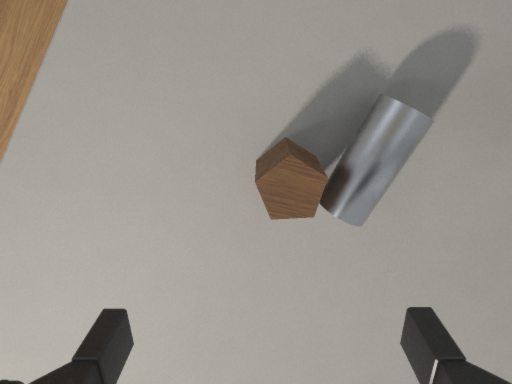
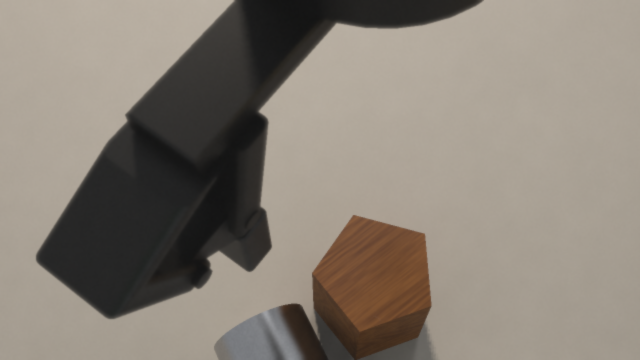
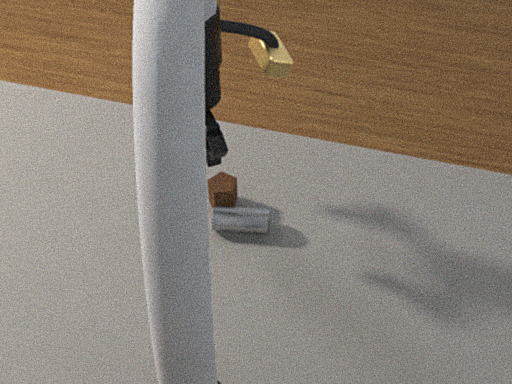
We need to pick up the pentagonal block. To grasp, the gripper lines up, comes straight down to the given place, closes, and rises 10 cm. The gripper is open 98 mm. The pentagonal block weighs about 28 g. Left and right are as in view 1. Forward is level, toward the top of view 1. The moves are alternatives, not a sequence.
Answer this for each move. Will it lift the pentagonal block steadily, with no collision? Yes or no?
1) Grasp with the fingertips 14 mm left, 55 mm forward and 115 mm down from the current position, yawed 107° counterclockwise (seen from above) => No
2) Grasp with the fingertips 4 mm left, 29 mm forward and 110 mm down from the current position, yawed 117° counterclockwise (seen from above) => Yes
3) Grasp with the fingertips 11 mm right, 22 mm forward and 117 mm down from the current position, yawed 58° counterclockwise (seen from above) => Yes
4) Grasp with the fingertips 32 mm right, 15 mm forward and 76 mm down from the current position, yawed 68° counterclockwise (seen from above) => No
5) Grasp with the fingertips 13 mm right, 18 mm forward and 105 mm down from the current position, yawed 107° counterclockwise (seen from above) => Yes
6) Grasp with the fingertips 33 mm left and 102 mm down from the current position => No
